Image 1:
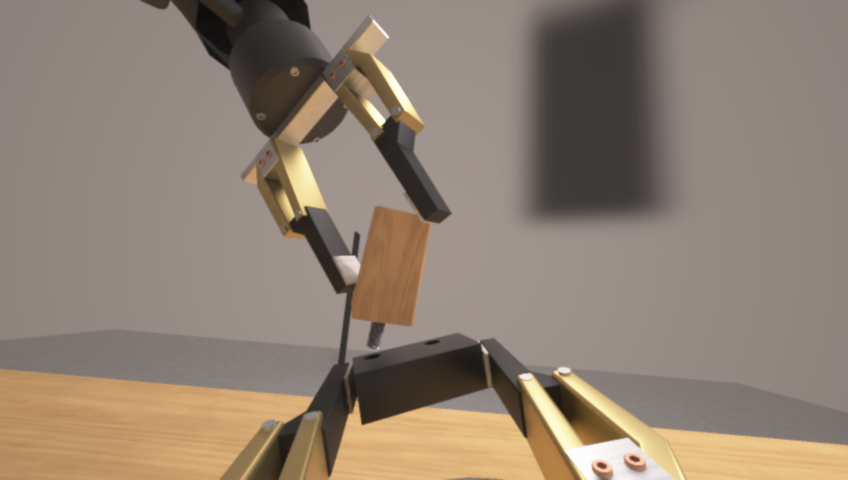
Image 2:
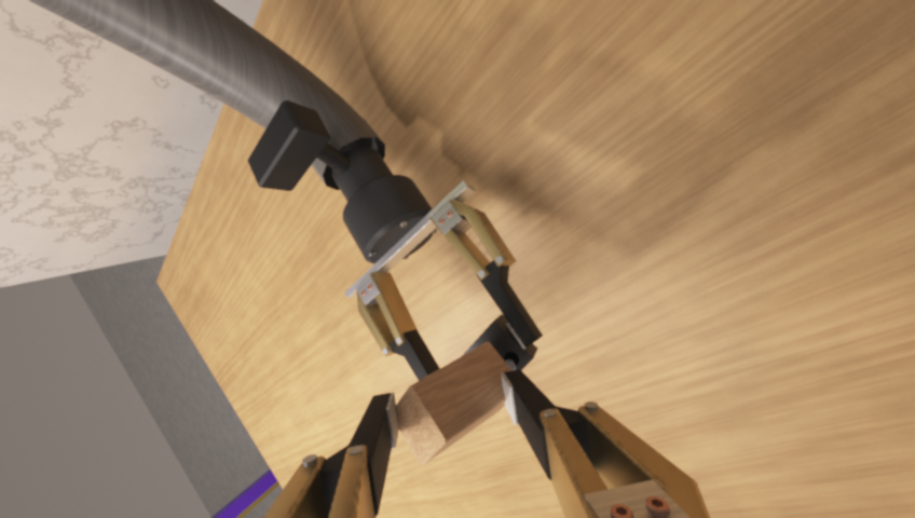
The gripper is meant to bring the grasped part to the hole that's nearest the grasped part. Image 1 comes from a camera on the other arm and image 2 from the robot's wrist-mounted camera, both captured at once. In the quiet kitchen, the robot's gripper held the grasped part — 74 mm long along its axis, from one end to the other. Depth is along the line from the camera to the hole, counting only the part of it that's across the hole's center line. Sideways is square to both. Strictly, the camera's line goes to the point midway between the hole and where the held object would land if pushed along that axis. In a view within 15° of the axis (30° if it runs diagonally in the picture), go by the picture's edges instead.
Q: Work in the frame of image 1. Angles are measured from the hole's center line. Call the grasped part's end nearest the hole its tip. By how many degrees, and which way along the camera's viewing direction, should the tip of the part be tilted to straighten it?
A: 13° toward the camera

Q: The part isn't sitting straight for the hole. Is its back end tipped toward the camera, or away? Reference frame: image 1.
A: Toward

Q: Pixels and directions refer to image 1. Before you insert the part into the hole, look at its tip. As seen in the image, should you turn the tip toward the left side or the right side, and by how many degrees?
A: The right side, 20 degrees

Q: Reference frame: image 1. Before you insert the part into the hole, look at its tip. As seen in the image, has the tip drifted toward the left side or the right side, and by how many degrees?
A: The left side, 20 degrees

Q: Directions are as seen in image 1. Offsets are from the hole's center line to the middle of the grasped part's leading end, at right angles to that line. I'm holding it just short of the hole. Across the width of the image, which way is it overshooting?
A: To the right.

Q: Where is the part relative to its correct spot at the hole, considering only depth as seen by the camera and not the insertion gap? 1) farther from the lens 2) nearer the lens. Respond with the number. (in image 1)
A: 1

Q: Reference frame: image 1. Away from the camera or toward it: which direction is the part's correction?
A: Toward the camera.

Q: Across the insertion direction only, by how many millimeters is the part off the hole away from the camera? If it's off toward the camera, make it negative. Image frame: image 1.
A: +1.8 mm
